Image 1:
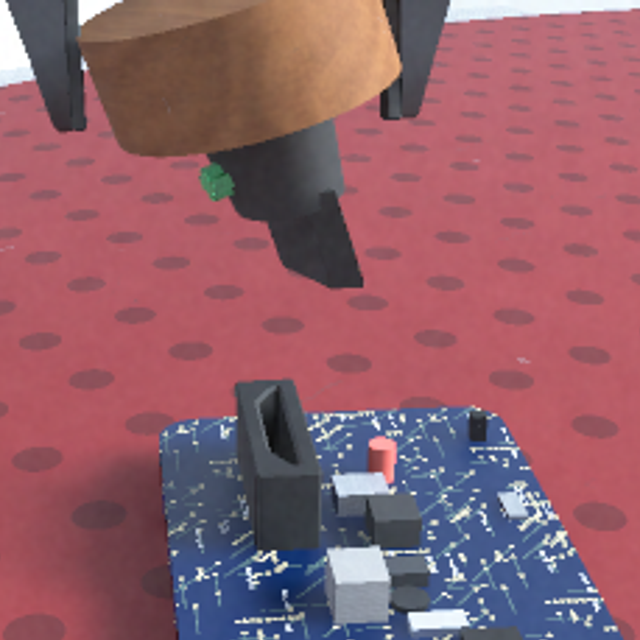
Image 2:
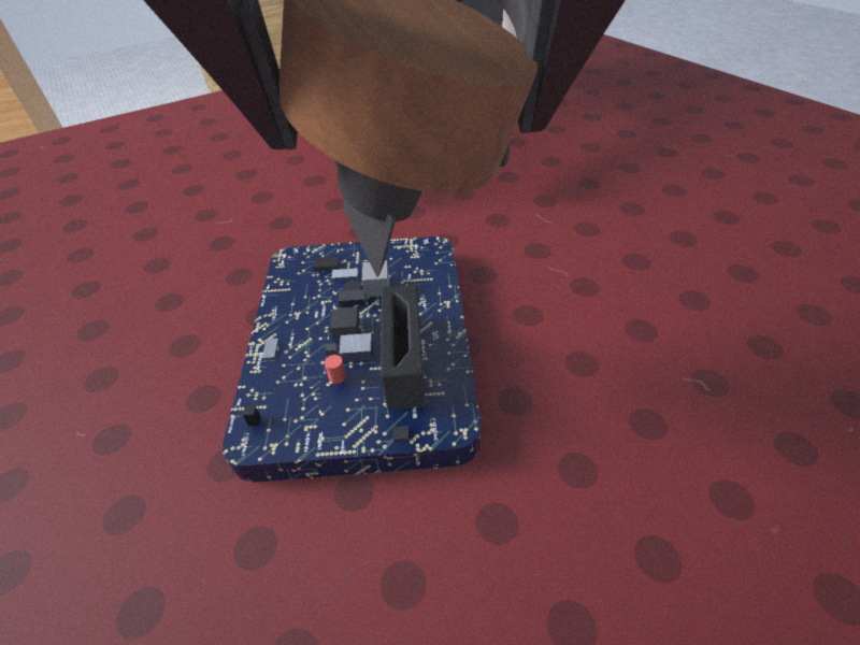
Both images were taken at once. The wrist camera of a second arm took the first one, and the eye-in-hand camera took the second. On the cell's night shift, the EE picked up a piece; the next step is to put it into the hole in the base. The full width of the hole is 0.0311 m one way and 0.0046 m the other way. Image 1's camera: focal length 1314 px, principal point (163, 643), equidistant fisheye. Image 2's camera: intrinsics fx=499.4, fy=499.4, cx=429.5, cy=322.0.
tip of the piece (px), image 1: (315, 273)
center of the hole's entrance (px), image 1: (276, 423)
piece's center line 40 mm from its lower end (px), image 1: (243, 64)
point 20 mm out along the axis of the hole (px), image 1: (276, 326)
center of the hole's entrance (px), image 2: (400, 325)
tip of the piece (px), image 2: (365, 240)
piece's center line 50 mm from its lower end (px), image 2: (409, 39)
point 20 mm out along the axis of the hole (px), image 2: (394, 275)
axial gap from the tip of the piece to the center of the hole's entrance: 31.0 mm
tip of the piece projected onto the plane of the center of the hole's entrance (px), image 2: (378, 322)
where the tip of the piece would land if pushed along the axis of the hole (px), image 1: (312, 426)

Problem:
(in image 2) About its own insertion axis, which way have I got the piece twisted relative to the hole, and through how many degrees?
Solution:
Counterclockwise, through 20 degrees.

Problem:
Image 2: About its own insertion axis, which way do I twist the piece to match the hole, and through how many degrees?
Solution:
Clockwise, through 20 degrees.

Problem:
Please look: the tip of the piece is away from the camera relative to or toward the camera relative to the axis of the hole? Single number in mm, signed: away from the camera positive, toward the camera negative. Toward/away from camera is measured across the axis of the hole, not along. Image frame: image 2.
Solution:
2.6

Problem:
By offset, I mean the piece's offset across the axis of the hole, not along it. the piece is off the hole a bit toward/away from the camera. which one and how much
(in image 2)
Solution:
away, 2.6 mm

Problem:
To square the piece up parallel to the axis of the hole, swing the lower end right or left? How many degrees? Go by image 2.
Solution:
right, 17°
